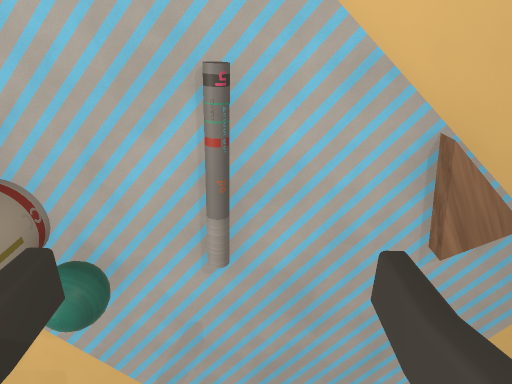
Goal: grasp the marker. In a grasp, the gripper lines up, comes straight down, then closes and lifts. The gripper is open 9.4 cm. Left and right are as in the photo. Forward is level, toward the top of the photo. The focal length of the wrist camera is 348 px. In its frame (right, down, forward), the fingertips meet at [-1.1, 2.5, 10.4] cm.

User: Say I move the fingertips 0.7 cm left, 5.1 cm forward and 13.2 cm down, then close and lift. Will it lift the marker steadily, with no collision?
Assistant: Yes.
